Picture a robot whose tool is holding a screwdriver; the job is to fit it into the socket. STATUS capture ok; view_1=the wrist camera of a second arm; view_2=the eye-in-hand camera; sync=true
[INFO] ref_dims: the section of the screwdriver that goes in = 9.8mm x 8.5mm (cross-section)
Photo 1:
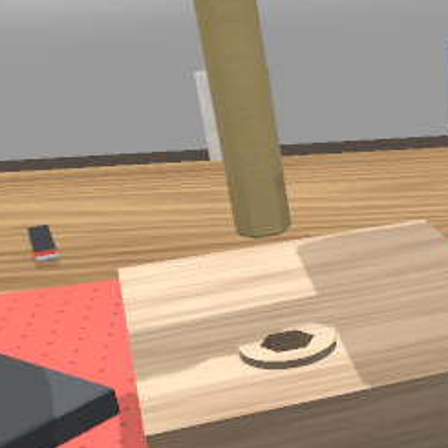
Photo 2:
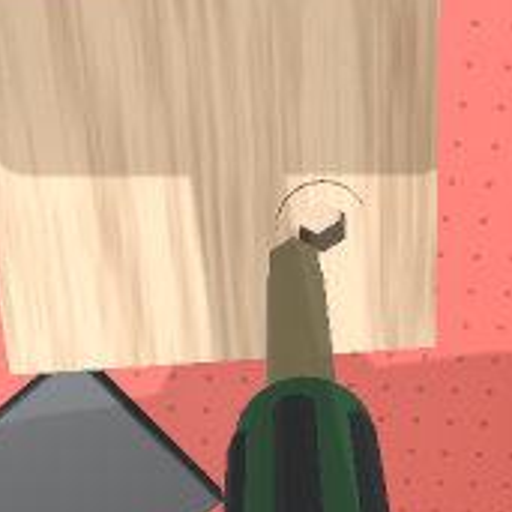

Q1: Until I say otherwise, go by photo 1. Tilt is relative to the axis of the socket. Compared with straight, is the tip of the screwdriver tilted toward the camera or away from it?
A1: The tip is tilted 3° toward the camera.

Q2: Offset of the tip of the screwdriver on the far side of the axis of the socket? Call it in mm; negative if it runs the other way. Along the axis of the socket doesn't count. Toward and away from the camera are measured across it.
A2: 6.5

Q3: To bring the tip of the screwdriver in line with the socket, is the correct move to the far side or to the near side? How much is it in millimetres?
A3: 6.5 mm to the near side
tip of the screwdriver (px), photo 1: (264, 232)
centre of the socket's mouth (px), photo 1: (287, 340)
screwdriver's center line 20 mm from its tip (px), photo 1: (244, 112)
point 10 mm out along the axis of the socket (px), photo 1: (278, 288)
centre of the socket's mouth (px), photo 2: (322, 227)
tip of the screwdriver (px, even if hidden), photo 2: (294, 261)
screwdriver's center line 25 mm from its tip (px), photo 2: (297, 315)
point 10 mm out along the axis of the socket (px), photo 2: (327, 244)
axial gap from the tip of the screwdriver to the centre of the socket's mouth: 18.3 mm
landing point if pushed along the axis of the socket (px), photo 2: (287, 229)
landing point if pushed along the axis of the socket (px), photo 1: (280, 327)
